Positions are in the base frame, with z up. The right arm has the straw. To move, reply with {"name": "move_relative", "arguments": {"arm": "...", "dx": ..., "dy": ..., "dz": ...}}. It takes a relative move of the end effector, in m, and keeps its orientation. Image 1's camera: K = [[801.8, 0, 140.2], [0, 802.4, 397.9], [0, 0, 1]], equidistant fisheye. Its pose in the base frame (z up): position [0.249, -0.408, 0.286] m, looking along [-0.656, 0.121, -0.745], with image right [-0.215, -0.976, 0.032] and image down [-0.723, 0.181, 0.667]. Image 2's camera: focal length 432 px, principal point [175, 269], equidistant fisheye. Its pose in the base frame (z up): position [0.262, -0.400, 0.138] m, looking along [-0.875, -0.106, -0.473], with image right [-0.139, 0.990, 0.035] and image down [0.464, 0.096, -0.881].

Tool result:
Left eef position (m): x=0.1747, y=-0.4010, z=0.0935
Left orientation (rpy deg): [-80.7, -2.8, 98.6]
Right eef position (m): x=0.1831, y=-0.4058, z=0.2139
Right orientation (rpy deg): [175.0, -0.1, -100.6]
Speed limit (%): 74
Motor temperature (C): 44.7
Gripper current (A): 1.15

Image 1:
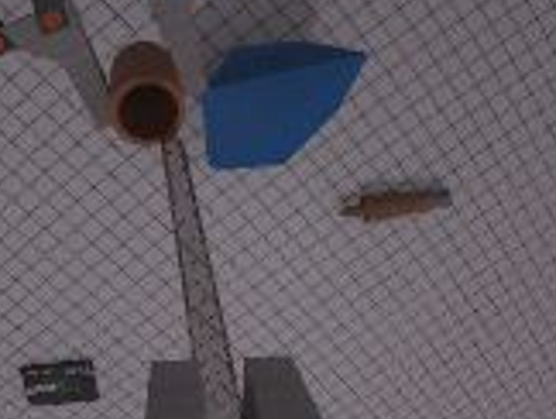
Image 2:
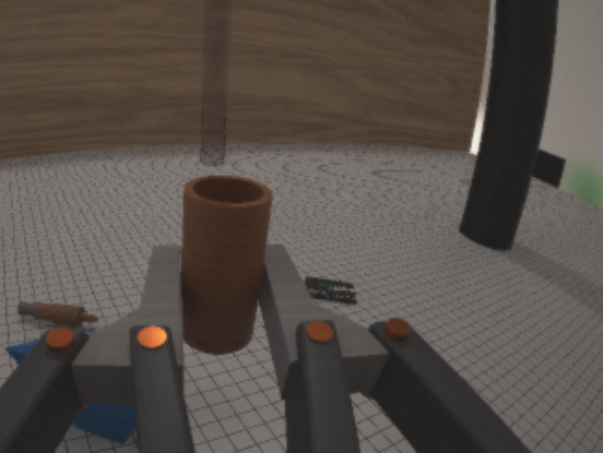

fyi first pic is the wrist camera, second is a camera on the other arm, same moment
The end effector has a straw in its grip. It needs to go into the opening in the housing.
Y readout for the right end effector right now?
-0.4058
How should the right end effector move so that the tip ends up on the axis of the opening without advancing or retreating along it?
{"name": "move_relative", "arguments": {"arm": "right", "dx": 0.0081, "dy": 0.0038, "dz": -0.0004}}
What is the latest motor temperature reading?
44.7 C
